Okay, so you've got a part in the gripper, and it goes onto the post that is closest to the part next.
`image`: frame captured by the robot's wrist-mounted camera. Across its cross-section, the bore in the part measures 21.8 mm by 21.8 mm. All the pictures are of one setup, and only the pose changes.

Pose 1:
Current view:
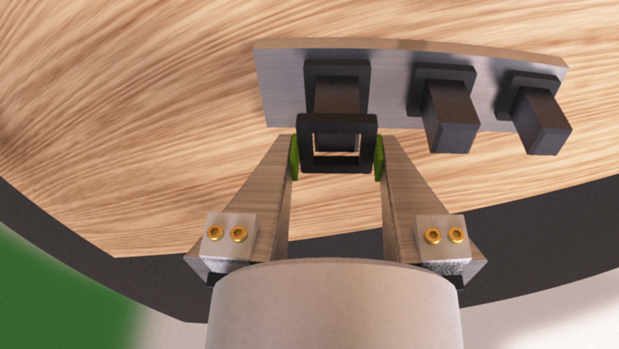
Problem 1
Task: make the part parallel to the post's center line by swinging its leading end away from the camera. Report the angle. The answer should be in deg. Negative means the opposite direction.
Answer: 0
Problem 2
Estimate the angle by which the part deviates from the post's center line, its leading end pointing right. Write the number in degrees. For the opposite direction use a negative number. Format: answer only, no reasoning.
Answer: 0
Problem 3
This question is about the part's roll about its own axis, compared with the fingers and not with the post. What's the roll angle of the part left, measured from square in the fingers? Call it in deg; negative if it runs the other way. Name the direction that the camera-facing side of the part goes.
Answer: 0
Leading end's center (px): [336, 140]

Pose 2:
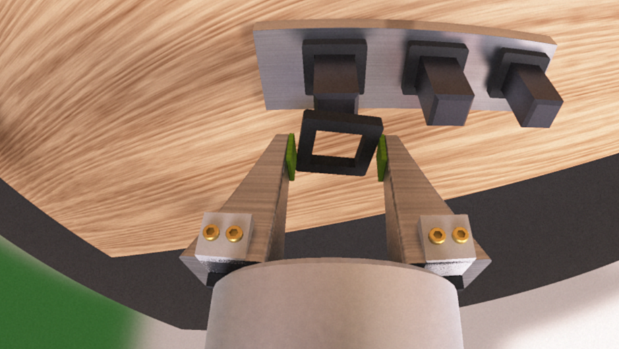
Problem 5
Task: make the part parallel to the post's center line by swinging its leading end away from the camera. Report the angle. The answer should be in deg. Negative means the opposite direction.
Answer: -1
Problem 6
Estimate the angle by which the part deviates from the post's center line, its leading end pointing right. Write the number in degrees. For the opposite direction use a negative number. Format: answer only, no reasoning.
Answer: -2
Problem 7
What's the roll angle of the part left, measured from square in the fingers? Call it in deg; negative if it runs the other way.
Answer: -10
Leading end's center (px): [336, 140]

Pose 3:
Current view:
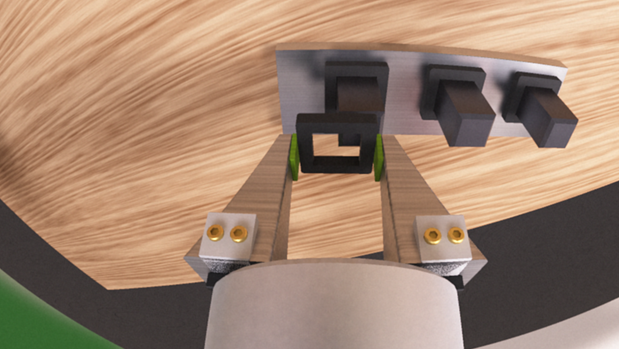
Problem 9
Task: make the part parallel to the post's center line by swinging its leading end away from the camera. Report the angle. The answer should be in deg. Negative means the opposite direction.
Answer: 8
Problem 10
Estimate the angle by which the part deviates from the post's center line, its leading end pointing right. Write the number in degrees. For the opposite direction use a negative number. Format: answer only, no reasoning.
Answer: 3
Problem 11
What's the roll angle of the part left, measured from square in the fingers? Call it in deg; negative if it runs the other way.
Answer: 0
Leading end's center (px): [336, 140]

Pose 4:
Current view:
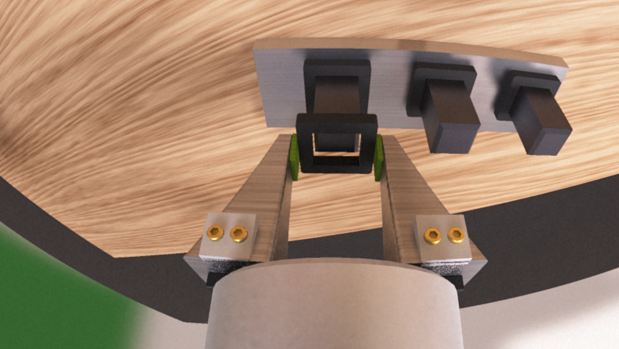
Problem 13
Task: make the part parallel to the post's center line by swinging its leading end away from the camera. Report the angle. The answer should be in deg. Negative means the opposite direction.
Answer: 0
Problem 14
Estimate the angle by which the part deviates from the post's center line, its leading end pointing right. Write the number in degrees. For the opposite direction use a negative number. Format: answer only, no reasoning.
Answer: 0
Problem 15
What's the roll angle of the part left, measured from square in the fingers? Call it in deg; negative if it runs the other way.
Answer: 0
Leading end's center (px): [336, 140]

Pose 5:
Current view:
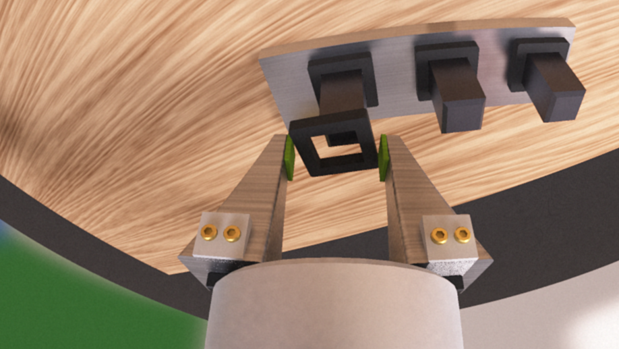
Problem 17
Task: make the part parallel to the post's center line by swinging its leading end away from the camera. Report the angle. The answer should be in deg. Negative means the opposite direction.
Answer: 1
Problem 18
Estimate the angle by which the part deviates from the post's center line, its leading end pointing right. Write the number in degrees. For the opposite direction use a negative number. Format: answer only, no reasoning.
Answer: 0
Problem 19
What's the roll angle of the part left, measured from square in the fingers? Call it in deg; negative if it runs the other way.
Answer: 14
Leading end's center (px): [336, 140]

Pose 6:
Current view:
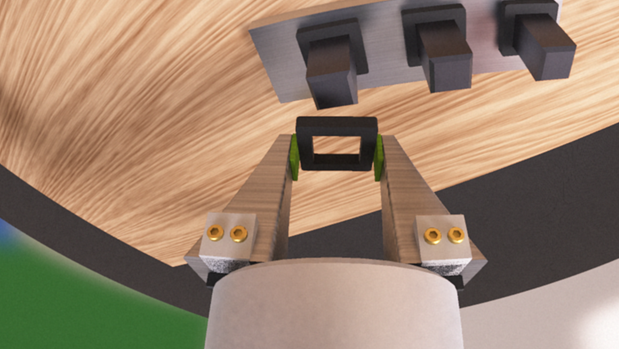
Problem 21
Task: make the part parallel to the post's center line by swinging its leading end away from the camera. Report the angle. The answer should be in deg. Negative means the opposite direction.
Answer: 6
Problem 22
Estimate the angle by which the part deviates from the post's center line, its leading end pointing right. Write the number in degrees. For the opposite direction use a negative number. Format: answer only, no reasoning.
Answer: 0
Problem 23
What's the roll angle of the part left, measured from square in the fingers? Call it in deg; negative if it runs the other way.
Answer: 0
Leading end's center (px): [336, 140]

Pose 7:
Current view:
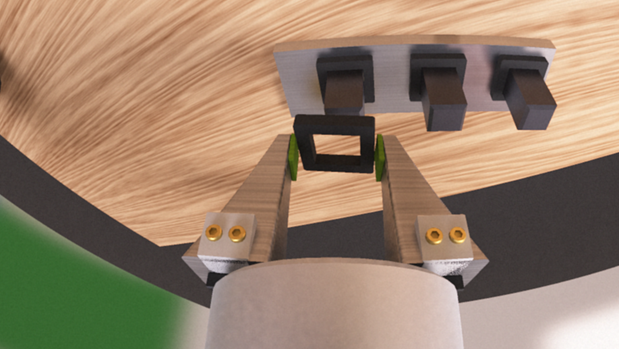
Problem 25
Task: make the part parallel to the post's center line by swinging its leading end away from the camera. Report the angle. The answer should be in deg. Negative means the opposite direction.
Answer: 2
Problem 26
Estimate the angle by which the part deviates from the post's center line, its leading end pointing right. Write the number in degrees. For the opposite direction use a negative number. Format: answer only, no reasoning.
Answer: 3
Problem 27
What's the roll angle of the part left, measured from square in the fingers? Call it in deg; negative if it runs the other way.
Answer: 4
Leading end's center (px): [337, 140]

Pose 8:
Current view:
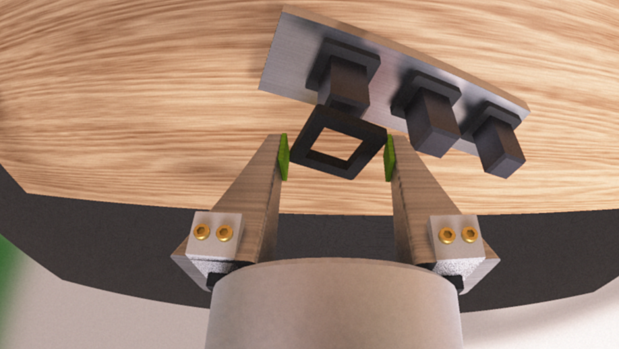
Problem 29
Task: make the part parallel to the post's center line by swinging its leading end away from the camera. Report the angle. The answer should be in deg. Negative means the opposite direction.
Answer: 0
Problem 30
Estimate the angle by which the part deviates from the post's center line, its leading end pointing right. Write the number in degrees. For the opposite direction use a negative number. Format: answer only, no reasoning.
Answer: 0
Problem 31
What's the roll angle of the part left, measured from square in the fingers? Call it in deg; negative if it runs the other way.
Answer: -26
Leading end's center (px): [336, 140]
